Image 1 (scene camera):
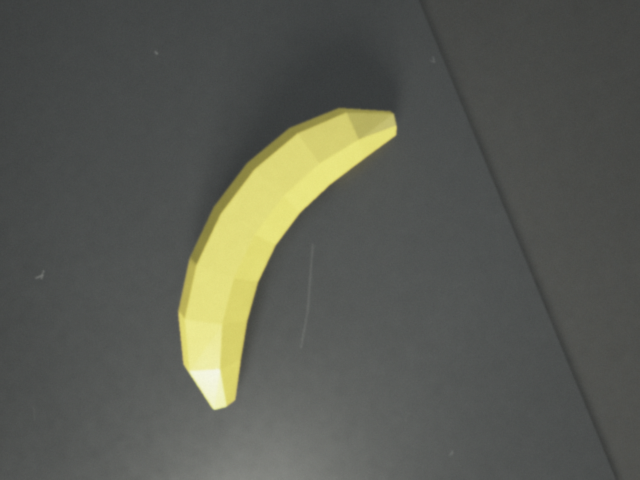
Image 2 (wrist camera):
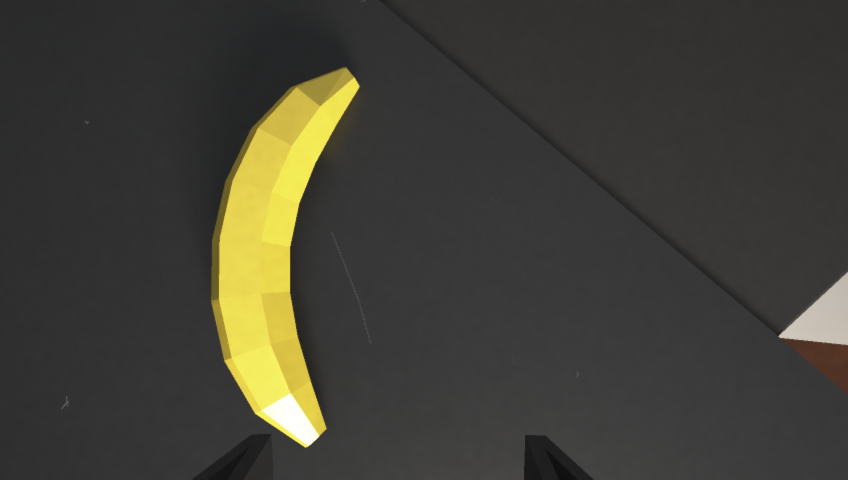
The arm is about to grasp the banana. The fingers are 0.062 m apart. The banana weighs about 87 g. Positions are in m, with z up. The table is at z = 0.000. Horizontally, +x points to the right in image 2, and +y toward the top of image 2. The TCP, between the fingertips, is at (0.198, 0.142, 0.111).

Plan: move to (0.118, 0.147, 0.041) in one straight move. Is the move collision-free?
Yes.

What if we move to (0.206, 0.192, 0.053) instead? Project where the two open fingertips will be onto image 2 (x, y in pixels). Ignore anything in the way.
(339, 273) and (514, 273)

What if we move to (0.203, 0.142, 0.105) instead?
(296, 458) and (538, 459)

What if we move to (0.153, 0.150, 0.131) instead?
(38, 451) and (328, 452)
